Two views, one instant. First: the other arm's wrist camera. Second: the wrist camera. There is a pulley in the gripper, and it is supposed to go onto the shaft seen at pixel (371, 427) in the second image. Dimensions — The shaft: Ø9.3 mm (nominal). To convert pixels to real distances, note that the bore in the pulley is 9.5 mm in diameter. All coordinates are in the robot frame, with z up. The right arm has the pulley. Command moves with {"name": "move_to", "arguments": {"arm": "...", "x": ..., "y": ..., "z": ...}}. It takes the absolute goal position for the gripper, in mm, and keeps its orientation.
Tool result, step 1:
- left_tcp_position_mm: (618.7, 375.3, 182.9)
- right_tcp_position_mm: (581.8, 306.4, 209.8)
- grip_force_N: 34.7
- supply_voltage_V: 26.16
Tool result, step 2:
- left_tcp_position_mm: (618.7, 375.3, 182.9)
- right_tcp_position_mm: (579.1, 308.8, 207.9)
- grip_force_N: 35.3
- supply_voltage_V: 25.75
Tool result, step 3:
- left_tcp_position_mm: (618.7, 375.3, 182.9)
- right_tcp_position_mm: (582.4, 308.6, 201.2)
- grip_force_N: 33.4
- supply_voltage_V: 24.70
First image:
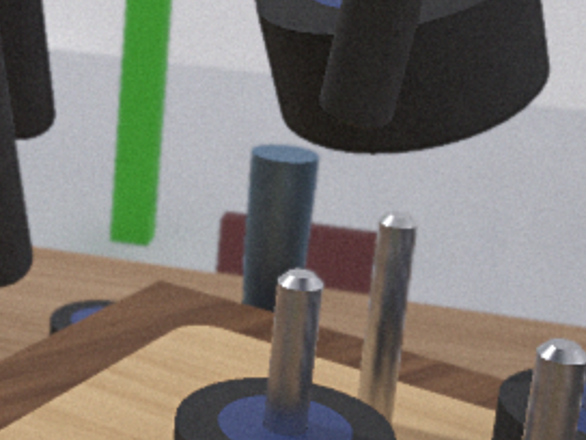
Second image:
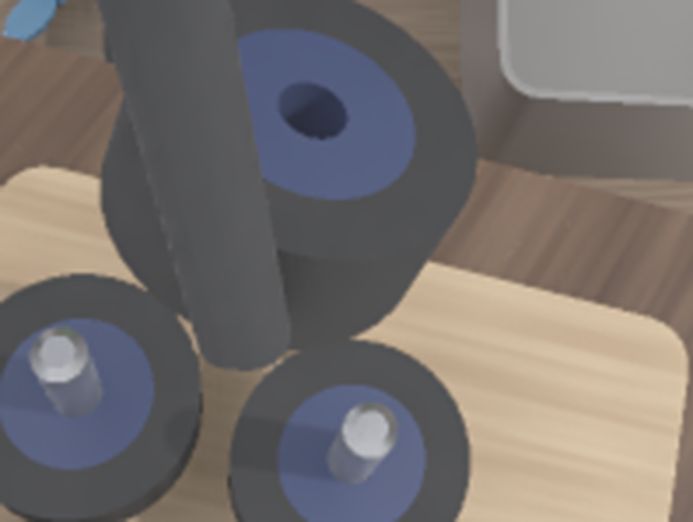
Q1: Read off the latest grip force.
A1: 33.4 N

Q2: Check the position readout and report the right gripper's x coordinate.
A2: 582.4 mm

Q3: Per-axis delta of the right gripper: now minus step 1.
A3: (0.6, 2.2, -8.6)
